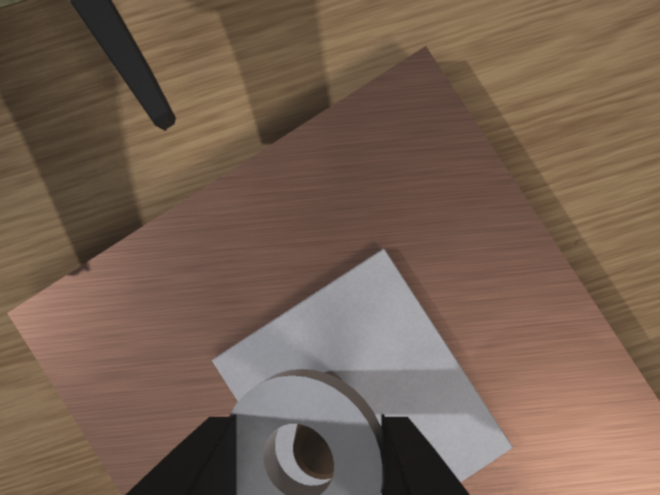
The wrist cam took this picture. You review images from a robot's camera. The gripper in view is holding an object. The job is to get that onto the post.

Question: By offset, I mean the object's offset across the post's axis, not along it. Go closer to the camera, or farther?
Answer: Farther.
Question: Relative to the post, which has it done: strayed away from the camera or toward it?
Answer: toward
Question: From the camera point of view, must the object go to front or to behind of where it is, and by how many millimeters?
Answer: To behind, 3.1 mm
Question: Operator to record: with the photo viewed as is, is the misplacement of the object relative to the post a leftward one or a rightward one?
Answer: Leftward
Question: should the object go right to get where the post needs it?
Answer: yes
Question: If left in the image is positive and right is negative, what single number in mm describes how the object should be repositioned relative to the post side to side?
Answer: -3.4 mm
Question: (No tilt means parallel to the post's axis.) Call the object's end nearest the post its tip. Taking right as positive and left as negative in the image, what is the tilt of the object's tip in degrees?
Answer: 16.9°
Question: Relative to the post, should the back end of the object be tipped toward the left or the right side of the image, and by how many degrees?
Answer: Toward the right side, 16.9 degrees
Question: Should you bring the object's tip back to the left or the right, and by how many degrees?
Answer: The left, 16.9°
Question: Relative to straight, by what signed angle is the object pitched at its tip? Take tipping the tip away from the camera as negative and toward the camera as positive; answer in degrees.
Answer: +2.9°
